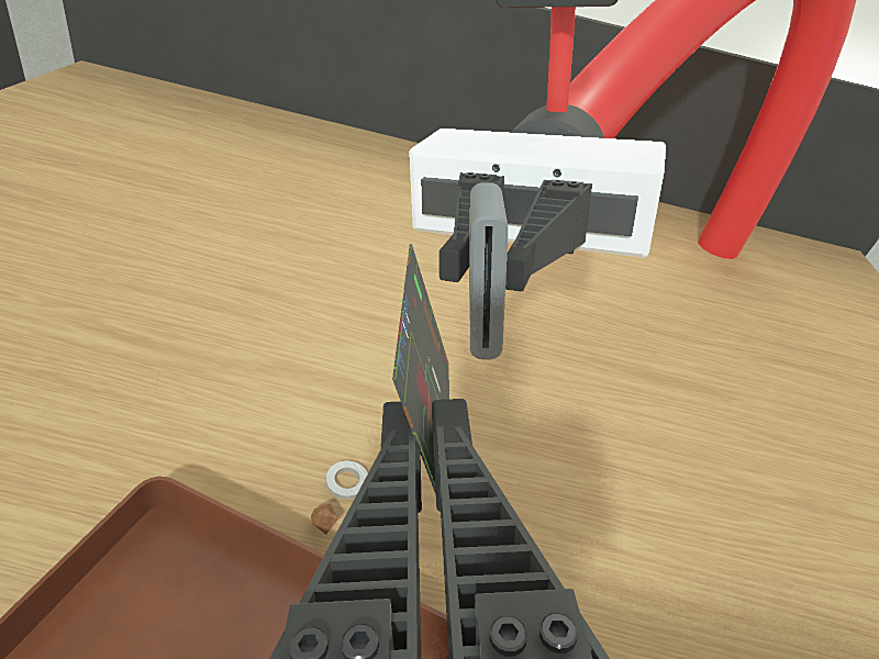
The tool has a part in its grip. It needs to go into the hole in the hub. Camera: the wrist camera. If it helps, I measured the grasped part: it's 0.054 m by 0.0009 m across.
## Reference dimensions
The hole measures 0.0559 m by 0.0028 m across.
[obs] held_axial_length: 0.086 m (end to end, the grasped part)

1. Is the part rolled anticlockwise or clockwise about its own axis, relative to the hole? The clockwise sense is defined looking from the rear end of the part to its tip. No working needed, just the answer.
Anticlockwise
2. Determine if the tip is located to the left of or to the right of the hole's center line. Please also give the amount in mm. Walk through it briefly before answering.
Tip at x=430, y=306, hole at x=487, y=290
Gap along the axis ≈ 13.5 mm
Pushed straight in, it lands at x=431, y=290
Its miss has a component of 55.4 px to the left
Scale that way ≈ 2.45 px/mm
Offset = 55.4 / 2.45 = 22.6 mm
Answer: Left, 22.6 mm
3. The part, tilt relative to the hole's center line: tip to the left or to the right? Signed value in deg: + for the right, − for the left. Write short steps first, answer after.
Tip at x=430, y=306
50 mm back along its center line: x=427, y=381
If it were straight, that would be at x=422, y=384
The difference has a component of 5.0 px to the right
At about 3.17 px/mm, that's 5.0 / 3.17 = 1.6 mm
Its rear end leans asin(1.6 / 50) = 2° that way, so its tip points to the left
Answer: -2
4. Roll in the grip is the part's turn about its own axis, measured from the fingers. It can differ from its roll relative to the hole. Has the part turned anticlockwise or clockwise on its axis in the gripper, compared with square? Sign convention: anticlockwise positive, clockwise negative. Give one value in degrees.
14
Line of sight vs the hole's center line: 28 degrees
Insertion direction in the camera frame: [0.03, -0.53, 0.85]
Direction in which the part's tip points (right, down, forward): [0.00, -0.50, 0.86]
